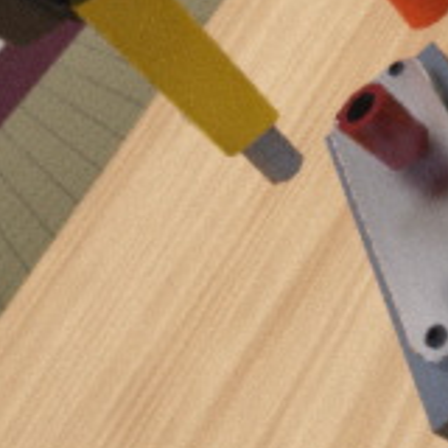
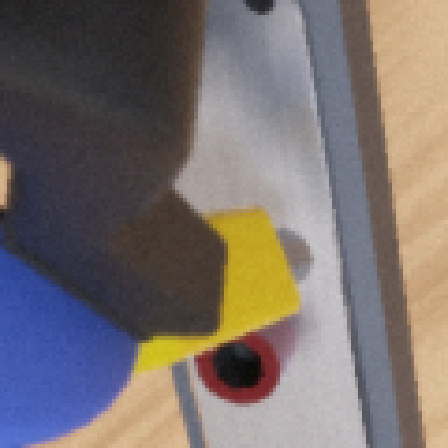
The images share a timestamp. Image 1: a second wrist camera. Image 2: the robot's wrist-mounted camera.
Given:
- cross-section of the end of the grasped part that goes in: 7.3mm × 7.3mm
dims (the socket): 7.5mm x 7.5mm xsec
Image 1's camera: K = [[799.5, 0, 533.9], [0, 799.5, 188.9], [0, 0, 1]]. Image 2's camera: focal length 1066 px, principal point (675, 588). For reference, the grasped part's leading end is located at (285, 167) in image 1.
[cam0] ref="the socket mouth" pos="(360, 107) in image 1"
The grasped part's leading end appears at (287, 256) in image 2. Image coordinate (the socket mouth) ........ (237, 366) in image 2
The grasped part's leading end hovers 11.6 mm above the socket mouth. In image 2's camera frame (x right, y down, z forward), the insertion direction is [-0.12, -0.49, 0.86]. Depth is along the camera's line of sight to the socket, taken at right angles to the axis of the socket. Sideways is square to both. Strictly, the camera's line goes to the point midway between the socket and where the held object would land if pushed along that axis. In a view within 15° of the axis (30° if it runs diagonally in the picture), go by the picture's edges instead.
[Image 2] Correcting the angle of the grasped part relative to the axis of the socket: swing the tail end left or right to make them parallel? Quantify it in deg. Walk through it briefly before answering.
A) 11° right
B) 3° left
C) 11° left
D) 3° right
Tip at (287, 256)
50 mm back along its center line: (85, 313)
If it were straight, that would be at (192, 366)
The difference has a component of 97.0 px left
At about 10.55 px/mm, that's 97.0 / 10.55 = 9.2 mm
Its tail end leans asin(9.2 / 50) = 11° that way, so its tip points right
Answer: A
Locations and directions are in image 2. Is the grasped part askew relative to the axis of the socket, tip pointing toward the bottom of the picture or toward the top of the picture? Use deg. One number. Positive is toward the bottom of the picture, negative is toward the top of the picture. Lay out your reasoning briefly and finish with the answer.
Tip at (287, 256)
50 mm back along its center line: (85, 313)
If it were straight, that would be at (192, 366)
The difference has a component of 54.4 px toward the top of the picture
At about 10.23 px/mm, that's 54.4 / 10.23 = 5.3 mm
Its tail end leans asin(5.3 / 50) = 6° that way, so its tip points toward the bottom of the picture
Answer: 6
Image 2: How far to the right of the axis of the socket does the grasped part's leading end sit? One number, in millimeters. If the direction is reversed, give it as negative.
13.1
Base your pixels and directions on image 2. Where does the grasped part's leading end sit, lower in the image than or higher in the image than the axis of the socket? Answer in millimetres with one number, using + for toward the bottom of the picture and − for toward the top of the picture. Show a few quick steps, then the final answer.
Tip at (287, 256), socket at (237, 366)
Gap along the axis ≈ 11.6 mm
Pushed straight in, it lands at (302, 239)
Its miss has a component of 126.1 px toward the top of the picture
Scale that way ≈ 6.61 px/mm
Offset = 126.1 / 6.61 = 19.1 mm
Answer: -19.1
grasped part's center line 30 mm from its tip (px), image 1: (171, 50)
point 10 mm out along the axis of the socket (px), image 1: (326, 76)
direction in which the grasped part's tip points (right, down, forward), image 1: [0.34, 0.57, 0.75]
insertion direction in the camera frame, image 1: [0.53, 0.52, 0.67]
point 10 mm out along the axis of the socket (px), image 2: (222, 386)
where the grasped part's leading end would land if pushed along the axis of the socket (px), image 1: (331, 201)
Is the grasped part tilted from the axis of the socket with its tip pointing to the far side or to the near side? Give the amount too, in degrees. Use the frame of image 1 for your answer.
far side, 9°
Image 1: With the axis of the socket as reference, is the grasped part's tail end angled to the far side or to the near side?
near side
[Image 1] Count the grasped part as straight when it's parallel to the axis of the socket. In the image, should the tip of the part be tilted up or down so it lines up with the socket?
up
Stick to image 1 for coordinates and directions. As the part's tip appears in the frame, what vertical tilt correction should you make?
Tip tilted up
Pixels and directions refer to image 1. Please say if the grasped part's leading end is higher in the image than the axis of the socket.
no
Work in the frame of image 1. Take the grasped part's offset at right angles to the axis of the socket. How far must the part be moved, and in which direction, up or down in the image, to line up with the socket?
17.9 mm up
